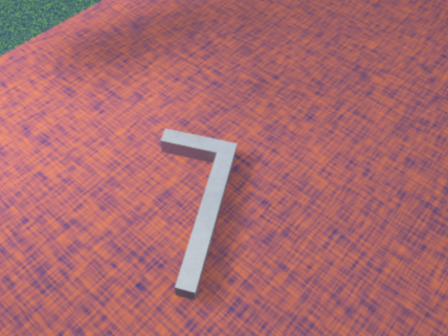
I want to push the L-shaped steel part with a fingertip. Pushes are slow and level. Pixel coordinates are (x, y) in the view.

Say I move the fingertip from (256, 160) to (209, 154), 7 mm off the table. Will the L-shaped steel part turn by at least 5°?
Yes
